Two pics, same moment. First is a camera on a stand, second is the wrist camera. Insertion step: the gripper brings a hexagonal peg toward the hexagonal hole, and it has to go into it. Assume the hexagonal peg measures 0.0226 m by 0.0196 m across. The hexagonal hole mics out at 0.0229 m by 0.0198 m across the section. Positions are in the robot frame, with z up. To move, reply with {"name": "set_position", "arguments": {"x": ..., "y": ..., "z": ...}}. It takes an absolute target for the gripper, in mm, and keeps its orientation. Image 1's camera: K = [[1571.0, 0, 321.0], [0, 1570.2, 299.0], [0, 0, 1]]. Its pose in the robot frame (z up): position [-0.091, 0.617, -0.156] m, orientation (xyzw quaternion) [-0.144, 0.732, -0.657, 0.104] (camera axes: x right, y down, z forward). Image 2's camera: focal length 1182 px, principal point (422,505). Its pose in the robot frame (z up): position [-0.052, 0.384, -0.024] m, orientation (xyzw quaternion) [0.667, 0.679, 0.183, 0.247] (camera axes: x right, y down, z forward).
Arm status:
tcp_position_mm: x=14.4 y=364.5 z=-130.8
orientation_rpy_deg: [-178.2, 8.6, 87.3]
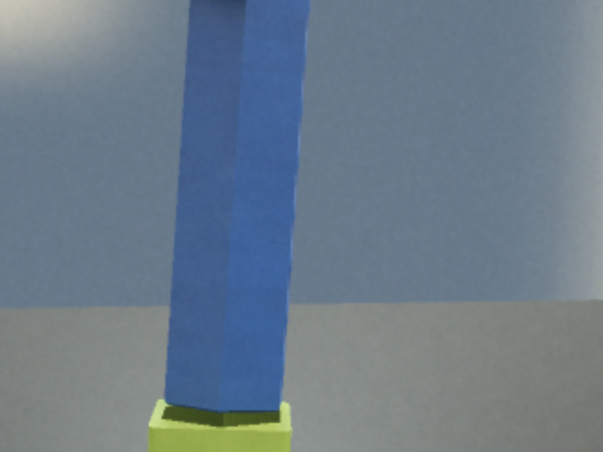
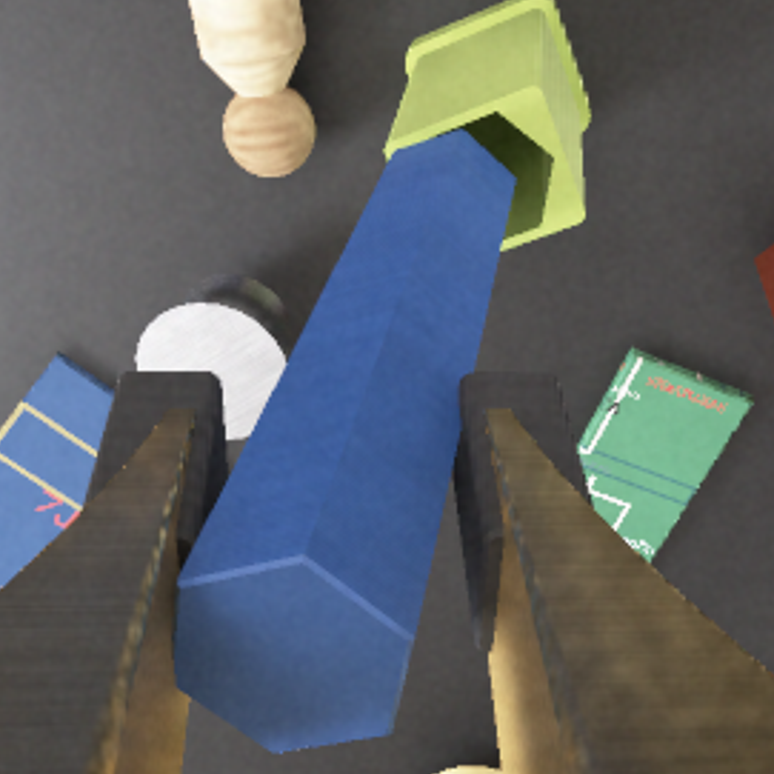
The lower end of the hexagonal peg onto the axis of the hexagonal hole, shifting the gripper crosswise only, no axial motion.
{"name": "set_position", "arguments": {"x": 12.2, "y": 370.3, "z": -130.8}}
